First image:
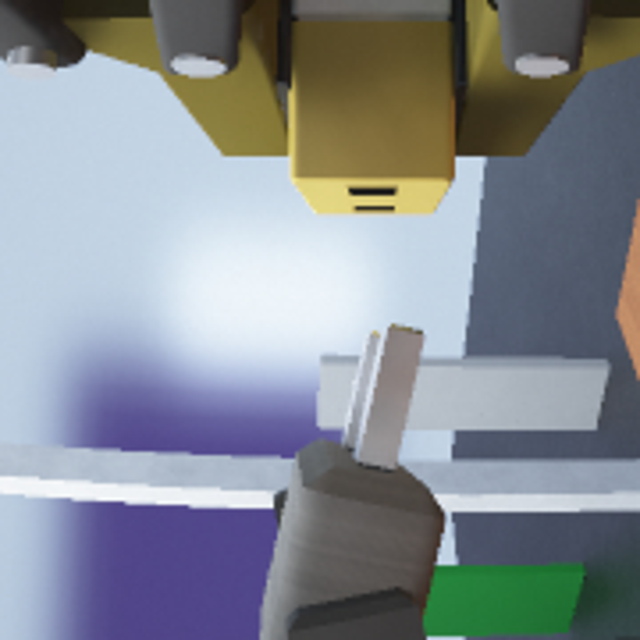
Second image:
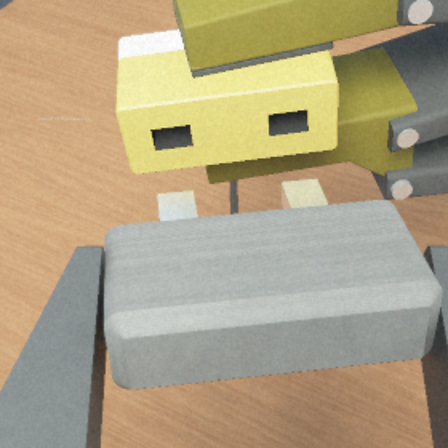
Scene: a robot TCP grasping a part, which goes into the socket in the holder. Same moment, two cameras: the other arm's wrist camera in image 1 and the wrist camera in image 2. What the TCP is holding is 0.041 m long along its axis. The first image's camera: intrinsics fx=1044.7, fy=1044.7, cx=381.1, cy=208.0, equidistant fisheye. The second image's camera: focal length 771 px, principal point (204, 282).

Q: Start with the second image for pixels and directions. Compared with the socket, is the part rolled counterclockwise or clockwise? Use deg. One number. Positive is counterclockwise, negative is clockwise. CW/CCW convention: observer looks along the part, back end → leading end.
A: -5
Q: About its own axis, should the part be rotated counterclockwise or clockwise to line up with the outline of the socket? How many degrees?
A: counterclockwise, 5°
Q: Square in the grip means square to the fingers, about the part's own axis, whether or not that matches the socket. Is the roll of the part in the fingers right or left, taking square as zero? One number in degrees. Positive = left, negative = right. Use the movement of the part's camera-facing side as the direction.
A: 3
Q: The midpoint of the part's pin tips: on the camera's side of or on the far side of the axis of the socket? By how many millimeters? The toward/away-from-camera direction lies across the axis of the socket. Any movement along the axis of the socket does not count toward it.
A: far side, 2.2 mm
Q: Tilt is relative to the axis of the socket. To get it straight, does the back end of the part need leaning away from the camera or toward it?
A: Away from the camera
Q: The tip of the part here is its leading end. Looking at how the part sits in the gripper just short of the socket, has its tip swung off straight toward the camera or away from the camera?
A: Its tip has swung 13° away from the camera.
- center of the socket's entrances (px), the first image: (373, 201)
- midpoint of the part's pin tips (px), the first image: (393, 331)
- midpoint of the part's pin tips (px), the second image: (237, 194)
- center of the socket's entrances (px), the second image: (230, 130)
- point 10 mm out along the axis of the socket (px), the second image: (233, 166)
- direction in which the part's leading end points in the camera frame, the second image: [-0.10, -0.59, 0.80]
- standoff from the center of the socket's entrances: 15.2 mm
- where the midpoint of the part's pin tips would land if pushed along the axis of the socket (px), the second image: (231, 139)
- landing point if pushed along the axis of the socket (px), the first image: (392, 201)
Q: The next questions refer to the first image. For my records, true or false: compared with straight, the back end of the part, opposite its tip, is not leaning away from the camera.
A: True
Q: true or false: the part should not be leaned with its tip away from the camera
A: true
